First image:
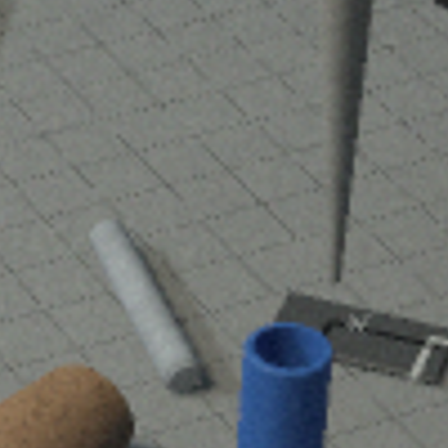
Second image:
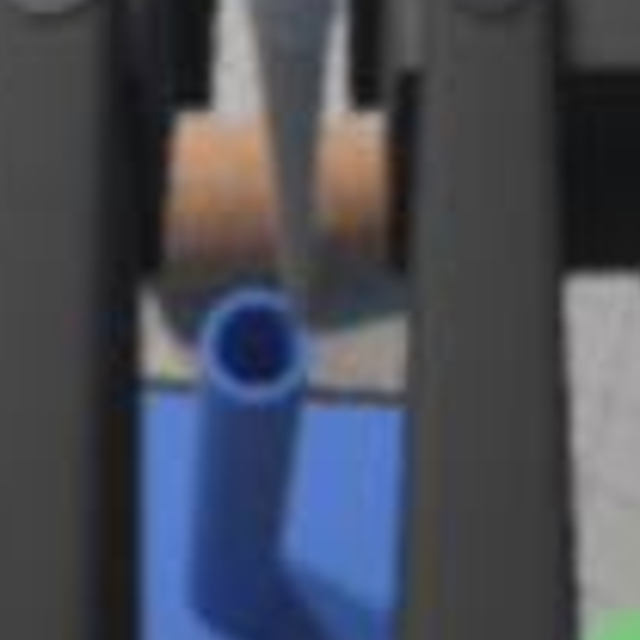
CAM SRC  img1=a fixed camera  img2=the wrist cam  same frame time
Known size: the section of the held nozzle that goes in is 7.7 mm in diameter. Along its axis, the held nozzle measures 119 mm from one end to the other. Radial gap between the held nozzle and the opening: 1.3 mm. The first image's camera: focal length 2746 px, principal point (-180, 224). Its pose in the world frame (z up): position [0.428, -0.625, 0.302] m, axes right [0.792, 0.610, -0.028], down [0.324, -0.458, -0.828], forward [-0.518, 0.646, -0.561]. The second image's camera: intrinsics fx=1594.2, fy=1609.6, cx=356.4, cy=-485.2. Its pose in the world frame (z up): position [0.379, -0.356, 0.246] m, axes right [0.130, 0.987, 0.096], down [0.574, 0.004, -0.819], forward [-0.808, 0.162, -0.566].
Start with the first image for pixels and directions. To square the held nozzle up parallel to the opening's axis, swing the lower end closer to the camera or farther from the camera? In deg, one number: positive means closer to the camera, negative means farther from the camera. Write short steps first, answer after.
Lower end at (334, 281)
30 mm back along its center line: (341, 107)
If it were straight, that would be at (352, 99)
The difference has a component of 8.3 px closer to the camera
At about 3.87 px/mm, that's 8.3 / 3.87 = 2.1 mm
Its top leans asin(2.1 / 30) = 4° that way, so its lower end points farther from the camera
=> +4
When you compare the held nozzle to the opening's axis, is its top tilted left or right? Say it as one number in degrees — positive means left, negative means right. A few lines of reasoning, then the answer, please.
Lower end at (334, 281)
30 mm back along its center line: (341, 107)
If it were straight, that would be at (352, 99)
The difference has a component of 9.6 px left
At about 7.56 px/mm, that's 9.6 / 7.56 = 1.3 mm
Its top leans asin(1.3 / 30) = 2° that way, so its lower end points right
=> +2
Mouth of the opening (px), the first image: (288, 347)
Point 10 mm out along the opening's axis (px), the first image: (293, 290)
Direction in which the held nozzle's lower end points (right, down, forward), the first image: [0.08, 0.79, 0.61]
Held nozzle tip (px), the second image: (296, 327)
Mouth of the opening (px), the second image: (256, 344)
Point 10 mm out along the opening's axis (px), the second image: (262, 296)
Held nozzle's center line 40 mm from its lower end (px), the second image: (292, 100)
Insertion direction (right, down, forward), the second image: [-0.10, 0.82, 0.57]
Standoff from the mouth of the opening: 11.7 mm
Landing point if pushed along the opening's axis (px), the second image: (288, 383)
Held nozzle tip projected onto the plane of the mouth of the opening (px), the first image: (328, 347)
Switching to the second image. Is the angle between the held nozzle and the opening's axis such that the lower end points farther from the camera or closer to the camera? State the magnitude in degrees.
Farther, 1°
